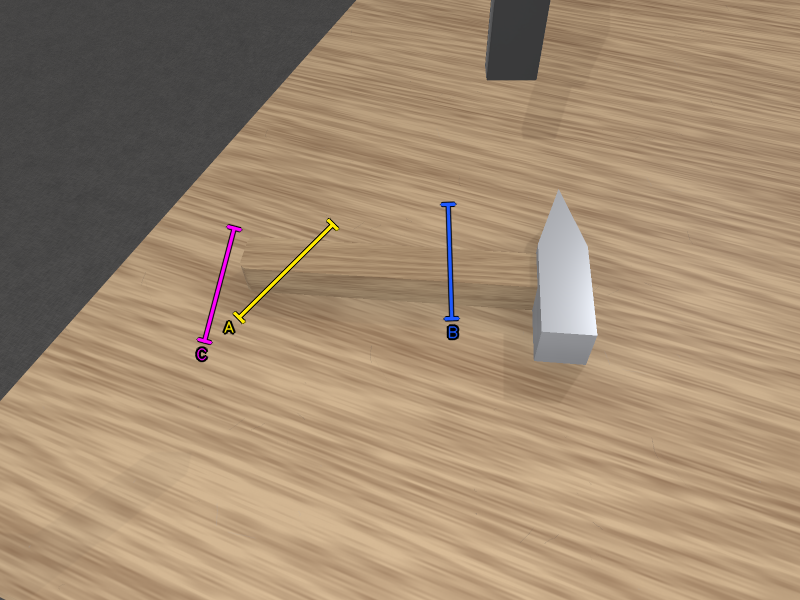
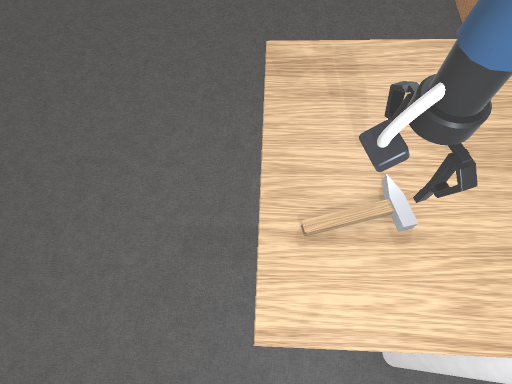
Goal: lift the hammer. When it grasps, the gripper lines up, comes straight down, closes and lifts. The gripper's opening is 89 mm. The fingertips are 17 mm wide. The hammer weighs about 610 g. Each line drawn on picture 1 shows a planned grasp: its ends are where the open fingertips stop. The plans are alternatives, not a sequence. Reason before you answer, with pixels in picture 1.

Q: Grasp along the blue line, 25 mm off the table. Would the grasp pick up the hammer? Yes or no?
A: Open fingertips: (451, 318) and (448, 204)
Way in: clear.
Between the pads: nothing. They close 4 mm short of it.
Answer: No

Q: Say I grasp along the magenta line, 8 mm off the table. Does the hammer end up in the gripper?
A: Open fingertips: (204, 341) and (234, 228)
Way in: clear.
Between the pads: nothing. They close 6 mm to the side of it.
Answer: No.
